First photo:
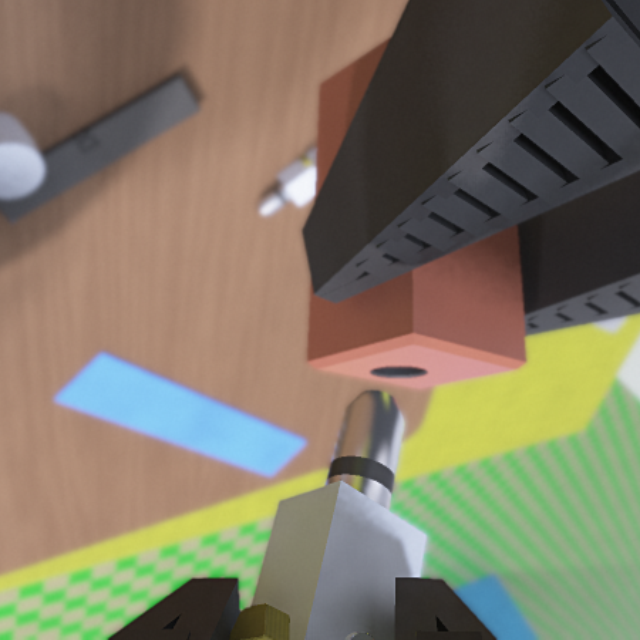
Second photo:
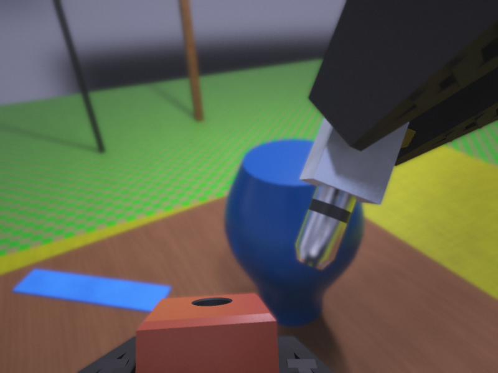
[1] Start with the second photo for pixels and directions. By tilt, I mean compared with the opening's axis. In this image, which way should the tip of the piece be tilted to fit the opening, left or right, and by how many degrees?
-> Right, 23 degrees

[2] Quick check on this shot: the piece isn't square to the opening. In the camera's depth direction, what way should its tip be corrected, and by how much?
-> Toward the camera, 6°

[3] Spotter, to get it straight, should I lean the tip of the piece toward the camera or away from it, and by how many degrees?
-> Toward the camera, 6°

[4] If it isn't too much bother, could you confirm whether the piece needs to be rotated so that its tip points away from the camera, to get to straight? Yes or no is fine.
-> No

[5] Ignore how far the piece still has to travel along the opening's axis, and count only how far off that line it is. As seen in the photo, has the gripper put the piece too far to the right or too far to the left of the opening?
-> It has put it too far to the right.

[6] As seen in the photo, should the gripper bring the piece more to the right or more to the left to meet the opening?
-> It should bring it more to the left.

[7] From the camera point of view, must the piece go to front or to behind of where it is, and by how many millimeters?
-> To behind, 11.9 mm

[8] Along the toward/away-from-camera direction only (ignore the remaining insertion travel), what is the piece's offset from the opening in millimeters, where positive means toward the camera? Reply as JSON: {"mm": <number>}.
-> {"mm": 11.9}

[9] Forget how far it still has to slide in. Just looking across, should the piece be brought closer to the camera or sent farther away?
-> farther away
